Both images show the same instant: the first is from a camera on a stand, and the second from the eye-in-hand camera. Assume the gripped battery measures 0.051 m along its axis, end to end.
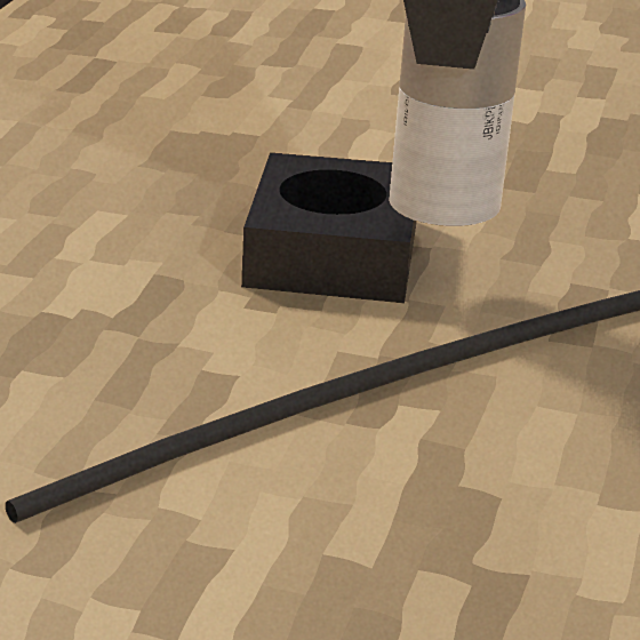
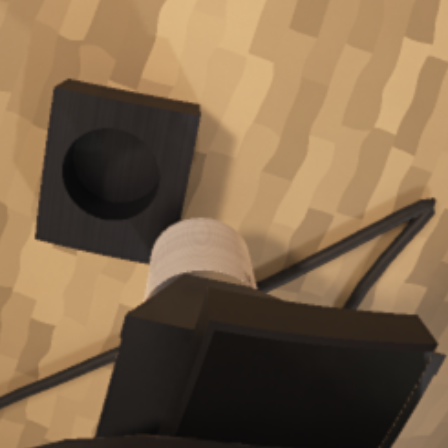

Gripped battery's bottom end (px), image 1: (444, 203)
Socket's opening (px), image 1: (332, 191)
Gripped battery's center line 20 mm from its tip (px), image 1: (452, 124)
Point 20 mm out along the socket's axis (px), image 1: (337, 117)
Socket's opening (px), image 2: (110, 175)
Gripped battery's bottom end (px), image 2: (200, 260)
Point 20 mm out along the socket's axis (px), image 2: (97, 202)
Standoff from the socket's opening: 7 mm
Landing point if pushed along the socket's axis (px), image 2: (200, 249)
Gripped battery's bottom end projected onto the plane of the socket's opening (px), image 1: (441, 230)
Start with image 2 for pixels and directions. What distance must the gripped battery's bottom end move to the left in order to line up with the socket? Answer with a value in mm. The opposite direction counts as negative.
28
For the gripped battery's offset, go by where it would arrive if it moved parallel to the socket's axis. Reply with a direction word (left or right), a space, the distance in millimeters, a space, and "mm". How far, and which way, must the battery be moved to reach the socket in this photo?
left 28 mm
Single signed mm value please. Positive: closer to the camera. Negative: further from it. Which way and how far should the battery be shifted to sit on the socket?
17
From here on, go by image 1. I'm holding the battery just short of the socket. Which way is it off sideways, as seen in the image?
Right.
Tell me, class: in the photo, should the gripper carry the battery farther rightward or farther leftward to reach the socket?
It should carry it farther leftward.
